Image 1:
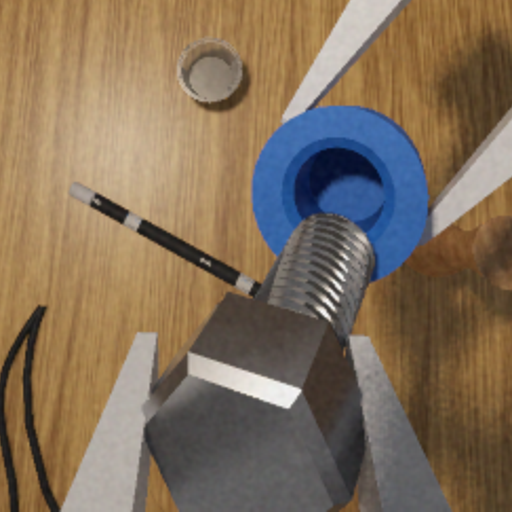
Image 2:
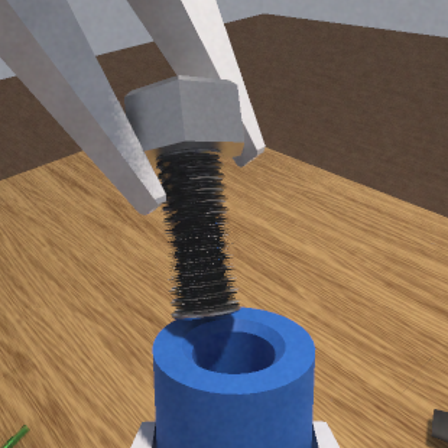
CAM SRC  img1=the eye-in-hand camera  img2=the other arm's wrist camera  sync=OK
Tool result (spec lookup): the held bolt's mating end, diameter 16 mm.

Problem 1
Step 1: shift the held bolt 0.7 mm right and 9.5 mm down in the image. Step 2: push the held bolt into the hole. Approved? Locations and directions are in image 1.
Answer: Not yet. That move goes the wrong way. Swing the held bolt's tail end 9° right and 19° up in the image, pivoting on its tip. Shift the held bolt 0.7 mm right and 9.5 mm up in the image. Then push it straight in.
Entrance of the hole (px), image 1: (337, 194)
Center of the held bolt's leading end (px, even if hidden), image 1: (332, 250)
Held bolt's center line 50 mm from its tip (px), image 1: (233, 463)
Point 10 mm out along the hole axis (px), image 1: (331, 201)
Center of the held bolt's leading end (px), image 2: (206, 314)
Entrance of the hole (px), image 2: (233, 343)
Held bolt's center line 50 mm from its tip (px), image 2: (182, 96)
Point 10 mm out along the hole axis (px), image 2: (233, 298)
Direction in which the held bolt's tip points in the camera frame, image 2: [0.11, 0.98, -0.13]
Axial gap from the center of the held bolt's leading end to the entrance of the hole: 2.7 mm
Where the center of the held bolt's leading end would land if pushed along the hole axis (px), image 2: (206, 325)
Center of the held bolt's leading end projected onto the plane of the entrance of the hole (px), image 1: (334, 247)

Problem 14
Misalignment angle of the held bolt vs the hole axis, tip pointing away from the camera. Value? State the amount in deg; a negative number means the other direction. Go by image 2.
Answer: -21

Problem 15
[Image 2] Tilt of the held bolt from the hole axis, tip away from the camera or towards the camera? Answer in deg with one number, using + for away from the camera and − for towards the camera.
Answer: -21
